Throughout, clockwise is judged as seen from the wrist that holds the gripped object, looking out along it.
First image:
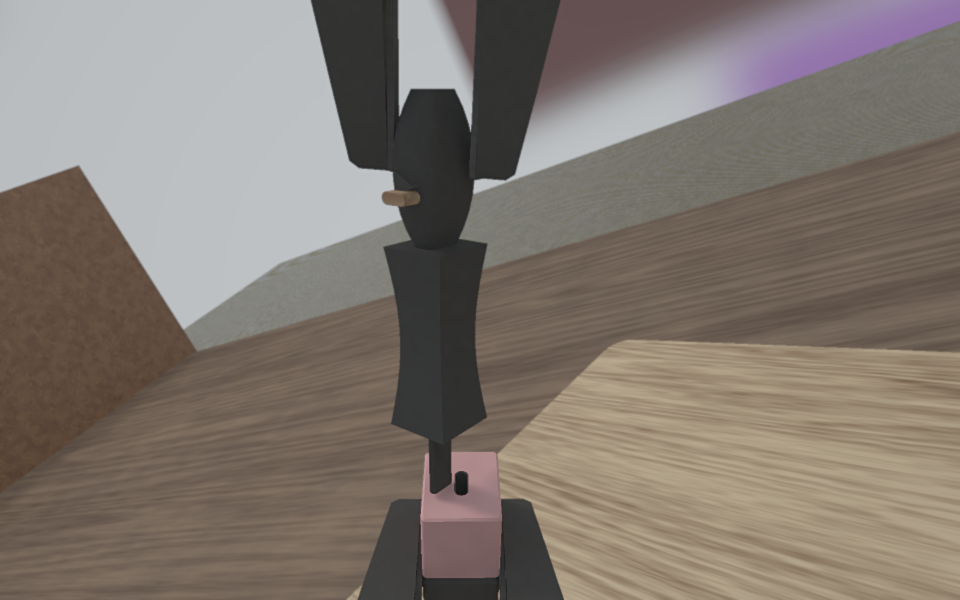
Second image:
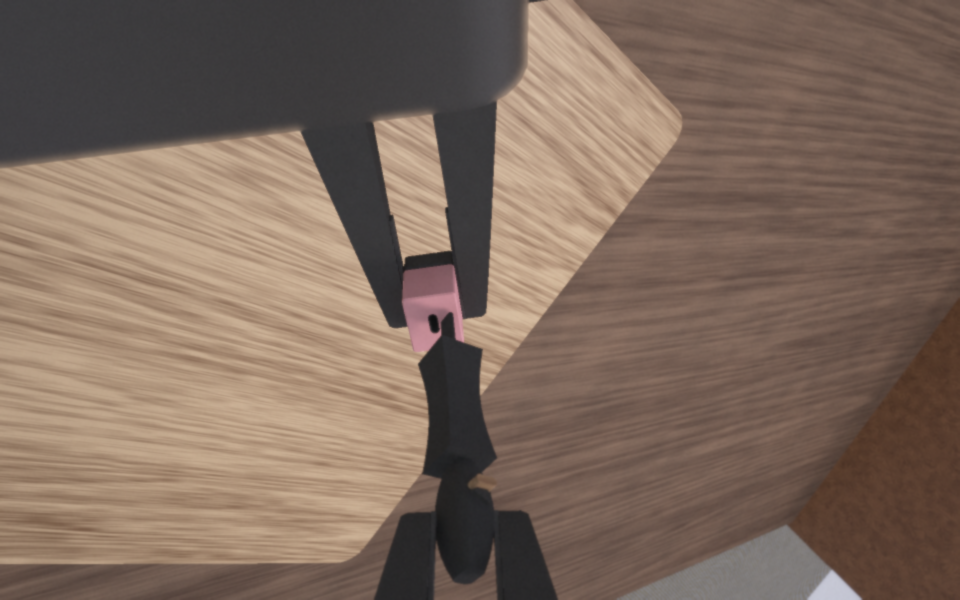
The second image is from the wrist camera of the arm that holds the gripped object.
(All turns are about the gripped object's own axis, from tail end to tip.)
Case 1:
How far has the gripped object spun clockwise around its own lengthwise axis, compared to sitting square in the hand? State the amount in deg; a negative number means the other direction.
32
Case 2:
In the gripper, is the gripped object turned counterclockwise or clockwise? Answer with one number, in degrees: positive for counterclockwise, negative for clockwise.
-32
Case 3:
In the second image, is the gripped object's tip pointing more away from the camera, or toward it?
Away
